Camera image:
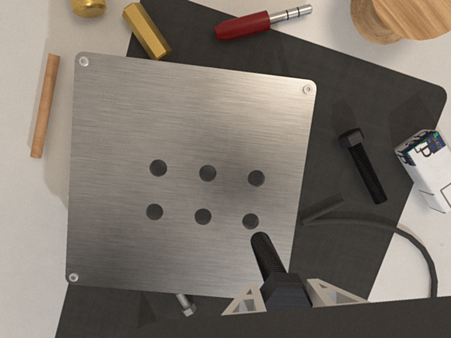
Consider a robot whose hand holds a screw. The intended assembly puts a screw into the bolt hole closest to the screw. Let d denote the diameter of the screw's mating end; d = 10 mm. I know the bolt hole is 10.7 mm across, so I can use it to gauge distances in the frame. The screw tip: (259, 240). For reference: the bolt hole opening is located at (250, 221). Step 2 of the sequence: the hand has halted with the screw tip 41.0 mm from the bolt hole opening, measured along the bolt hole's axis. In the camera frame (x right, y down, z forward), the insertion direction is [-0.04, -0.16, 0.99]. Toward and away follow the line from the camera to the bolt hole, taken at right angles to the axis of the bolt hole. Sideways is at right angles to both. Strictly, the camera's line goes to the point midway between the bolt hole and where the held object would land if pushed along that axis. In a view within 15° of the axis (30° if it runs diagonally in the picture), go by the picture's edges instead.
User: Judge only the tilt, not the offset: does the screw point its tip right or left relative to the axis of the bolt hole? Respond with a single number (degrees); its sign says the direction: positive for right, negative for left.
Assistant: -1
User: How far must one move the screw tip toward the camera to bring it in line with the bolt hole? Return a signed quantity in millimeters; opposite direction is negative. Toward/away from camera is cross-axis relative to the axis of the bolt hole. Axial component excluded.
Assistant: -4
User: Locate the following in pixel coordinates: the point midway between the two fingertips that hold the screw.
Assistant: (282, 291)
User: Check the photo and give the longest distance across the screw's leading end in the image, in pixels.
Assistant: 19 px
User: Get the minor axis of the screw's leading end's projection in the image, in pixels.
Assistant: 18 px
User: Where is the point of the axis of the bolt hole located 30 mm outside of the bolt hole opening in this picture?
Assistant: (257, 239)
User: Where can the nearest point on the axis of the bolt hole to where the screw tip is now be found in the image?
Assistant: (260, 247)
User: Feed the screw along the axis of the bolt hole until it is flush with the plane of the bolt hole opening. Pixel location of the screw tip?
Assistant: (250, 215)
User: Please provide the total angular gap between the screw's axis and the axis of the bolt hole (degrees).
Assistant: 1 degree
